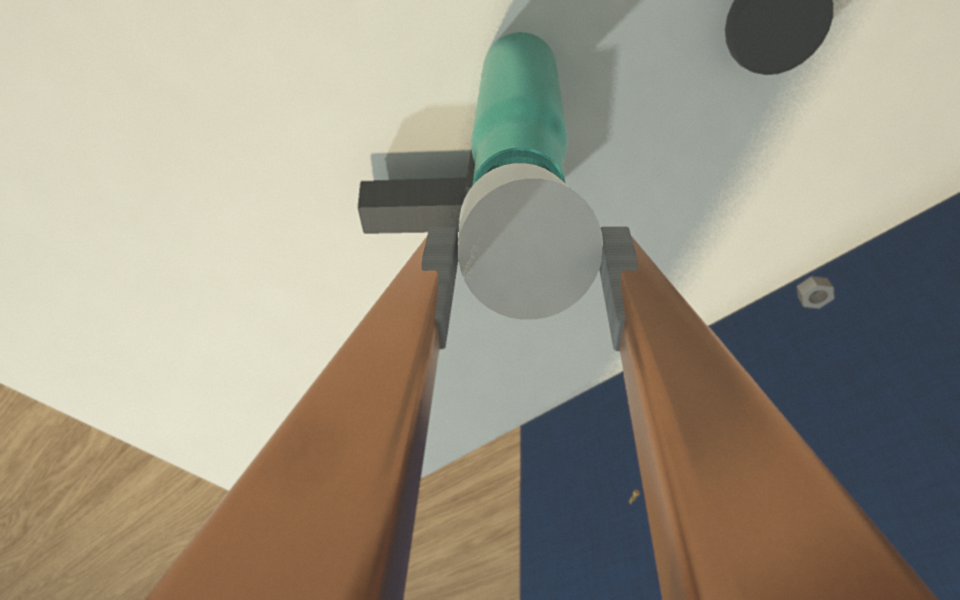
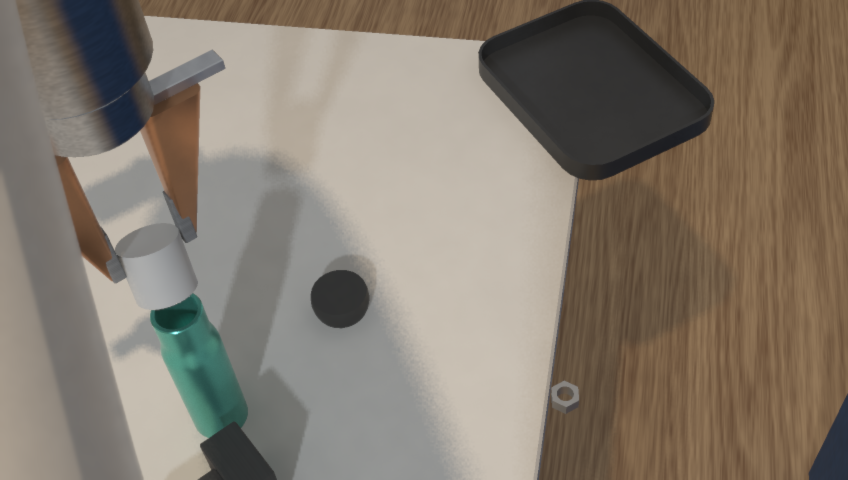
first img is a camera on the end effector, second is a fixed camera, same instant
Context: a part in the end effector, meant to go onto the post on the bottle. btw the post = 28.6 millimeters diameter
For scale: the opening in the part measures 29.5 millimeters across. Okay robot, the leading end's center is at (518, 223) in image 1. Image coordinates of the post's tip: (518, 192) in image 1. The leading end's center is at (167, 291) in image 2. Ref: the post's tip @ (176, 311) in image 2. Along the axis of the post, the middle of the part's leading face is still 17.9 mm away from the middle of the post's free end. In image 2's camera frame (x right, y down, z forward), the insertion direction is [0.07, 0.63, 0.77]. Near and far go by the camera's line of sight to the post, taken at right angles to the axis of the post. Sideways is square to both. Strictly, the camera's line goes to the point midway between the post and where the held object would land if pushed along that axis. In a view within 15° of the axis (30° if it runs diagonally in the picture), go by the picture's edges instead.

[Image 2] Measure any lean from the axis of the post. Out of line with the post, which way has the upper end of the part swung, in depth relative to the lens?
Away from the lens

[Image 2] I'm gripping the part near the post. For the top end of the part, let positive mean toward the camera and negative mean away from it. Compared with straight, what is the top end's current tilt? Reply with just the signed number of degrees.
-21

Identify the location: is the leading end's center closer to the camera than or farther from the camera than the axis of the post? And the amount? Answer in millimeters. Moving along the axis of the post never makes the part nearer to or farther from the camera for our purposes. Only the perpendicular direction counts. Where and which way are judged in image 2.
0.1 mm farther

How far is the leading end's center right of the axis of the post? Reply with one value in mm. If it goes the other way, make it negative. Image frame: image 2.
-0.1
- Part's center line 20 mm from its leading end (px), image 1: (525, 239)
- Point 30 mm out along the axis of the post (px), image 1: (518, 248)
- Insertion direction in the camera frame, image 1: [0.06, -0.65, 0.76]
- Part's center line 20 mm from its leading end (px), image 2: (154, 259)
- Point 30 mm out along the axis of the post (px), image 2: (161, 277)
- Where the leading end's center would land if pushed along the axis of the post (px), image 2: (175, 311)
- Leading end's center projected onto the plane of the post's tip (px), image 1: (518, 191)
